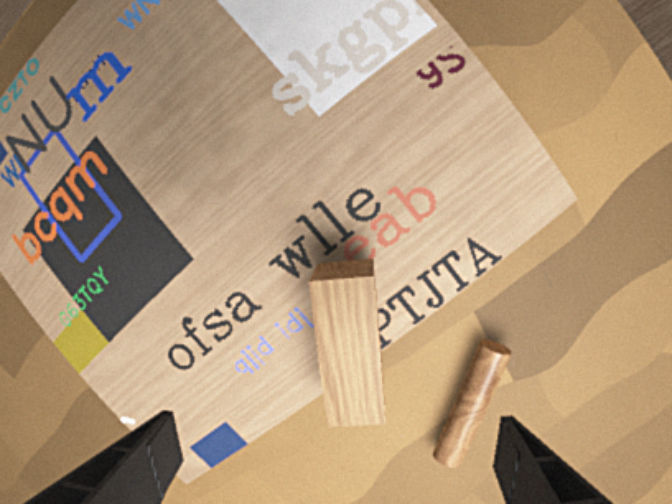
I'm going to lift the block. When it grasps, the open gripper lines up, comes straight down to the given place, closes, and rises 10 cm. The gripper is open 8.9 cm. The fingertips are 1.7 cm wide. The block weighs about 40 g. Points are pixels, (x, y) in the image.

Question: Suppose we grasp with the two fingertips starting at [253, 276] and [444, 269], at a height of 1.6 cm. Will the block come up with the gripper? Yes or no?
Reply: Yes
